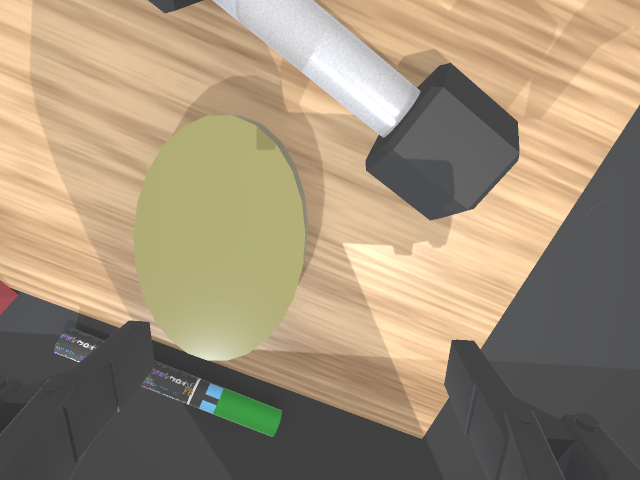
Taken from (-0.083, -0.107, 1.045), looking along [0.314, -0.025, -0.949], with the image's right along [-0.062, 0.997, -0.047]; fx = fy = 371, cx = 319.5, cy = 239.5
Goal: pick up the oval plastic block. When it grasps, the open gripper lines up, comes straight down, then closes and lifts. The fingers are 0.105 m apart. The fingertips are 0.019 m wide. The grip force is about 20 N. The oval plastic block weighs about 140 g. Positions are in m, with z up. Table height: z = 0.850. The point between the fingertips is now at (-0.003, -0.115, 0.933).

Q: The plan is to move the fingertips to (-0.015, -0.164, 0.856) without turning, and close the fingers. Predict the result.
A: It's held firmly, and lifts cleanly.

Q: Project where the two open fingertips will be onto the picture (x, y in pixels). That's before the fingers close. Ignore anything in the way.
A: (129, 236) and (320, 246)

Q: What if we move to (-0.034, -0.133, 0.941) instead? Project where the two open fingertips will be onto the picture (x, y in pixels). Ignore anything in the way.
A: (77, 267) and (412, 285)

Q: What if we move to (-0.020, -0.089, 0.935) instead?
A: (223, 311) and (539, 329)

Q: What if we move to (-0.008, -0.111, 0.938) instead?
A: (155, 340) and (466, 359)

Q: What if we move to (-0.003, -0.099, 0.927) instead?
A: (204, 338) and (489, 356)

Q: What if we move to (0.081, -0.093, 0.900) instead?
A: (239, 452) and (446, 466)

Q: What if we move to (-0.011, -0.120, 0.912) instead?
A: (164, 296) and (424, 310)

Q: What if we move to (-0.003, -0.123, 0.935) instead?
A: (129, 345) and (427, 363)
